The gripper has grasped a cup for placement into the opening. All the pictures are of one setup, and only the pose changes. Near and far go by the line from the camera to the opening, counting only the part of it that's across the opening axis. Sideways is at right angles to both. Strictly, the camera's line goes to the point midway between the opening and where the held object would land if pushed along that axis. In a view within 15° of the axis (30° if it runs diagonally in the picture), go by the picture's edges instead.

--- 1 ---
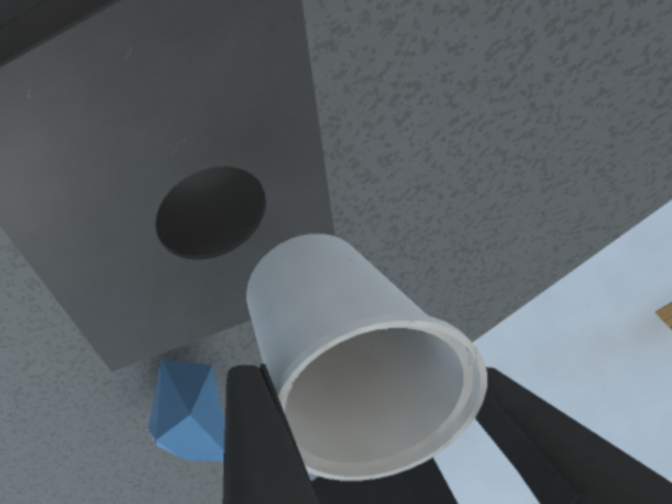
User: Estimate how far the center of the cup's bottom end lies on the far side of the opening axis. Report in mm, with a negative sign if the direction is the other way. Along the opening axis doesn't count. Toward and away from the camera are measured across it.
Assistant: 8

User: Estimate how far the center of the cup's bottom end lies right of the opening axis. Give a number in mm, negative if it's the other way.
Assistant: 13

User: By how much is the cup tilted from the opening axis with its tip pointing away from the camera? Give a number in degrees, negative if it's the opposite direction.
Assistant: 18

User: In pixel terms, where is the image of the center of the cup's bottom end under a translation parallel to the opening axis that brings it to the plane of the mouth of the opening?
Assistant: (268, 213)

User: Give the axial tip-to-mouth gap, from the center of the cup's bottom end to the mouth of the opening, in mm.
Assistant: 27 mm

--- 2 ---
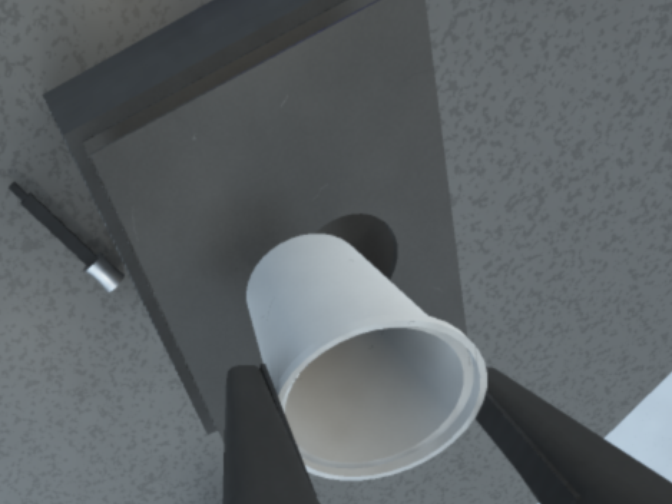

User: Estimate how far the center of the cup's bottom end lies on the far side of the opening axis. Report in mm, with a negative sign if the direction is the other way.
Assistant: -17

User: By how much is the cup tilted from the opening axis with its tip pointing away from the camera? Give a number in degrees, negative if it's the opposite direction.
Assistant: 4

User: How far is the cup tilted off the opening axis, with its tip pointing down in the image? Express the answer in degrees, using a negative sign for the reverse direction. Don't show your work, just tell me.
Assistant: -9

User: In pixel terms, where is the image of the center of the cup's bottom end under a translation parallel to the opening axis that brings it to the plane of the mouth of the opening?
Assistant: (273, 262)

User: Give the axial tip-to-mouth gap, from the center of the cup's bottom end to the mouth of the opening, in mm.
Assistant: 17 mm

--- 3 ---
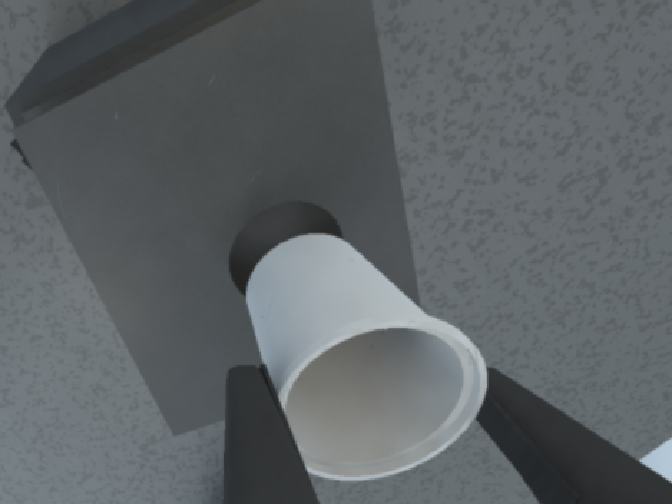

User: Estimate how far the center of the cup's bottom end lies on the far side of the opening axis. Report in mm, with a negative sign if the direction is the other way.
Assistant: 0

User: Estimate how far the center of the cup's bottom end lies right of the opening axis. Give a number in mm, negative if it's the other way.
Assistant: 0

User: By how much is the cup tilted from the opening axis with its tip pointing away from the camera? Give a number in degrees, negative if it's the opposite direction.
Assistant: 0

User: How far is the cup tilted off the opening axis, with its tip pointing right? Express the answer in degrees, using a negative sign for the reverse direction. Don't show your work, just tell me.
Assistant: 0

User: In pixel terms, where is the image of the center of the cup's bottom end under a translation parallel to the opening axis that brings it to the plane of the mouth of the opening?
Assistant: (285, 256)

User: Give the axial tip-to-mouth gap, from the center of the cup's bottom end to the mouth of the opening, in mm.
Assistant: 17 mm
